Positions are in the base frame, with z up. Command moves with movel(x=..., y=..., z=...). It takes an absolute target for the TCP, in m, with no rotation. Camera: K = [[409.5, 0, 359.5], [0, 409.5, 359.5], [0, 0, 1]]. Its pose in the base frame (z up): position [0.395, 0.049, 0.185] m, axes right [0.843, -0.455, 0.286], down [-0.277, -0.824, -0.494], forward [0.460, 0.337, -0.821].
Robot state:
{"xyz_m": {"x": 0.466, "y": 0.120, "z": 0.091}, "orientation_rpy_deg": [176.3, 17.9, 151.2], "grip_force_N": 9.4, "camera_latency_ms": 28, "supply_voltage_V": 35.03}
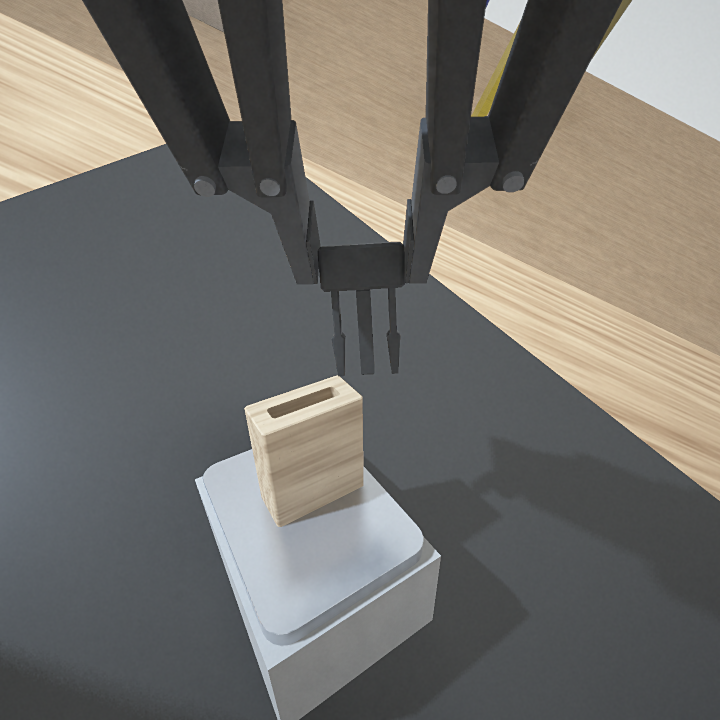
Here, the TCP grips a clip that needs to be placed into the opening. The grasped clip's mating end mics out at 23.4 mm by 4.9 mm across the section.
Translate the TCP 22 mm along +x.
movel(x=0.488, y=0.120, z=0.091)
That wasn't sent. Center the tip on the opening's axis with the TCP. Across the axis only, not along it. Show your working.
Now at {"x": 0.466, "y": 0.120, "z": 0.091}
Move by {"x": -0.024, "y": 0.002, "z": -0.001}
x: 0.466 - 0.024 = 0.442
y: 0.120 + 0.002 = 0.122
z: 0.091 - 0.001 = 0.090
So: movel(x=0.442, y=0.122, z=0.090)
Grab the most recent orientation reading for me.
[176.3, 17.9, 151.2]
